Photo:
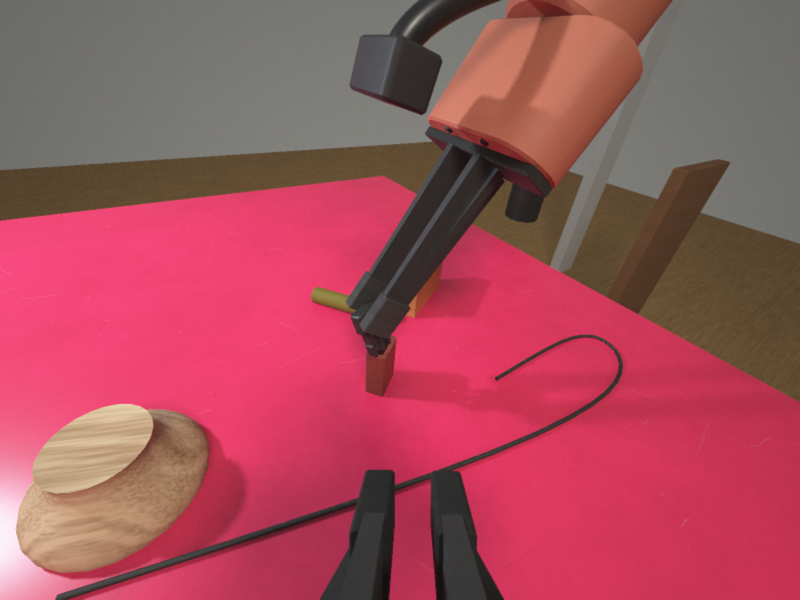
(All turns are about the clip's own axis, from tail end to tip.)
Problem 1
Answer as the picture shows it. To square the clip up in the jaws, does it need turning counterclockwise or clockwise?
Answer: clockwise

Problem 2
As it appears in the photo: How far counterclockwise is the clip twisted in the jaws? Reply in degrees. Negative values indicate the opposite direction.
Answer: 32

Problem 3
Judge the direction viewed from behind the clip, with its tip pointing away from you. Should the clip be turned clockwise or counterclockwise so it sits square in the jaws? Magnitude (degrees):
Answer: clockwise, 32°

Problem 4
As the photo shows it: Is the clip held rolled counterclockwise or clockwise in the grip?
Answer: counterclockwise
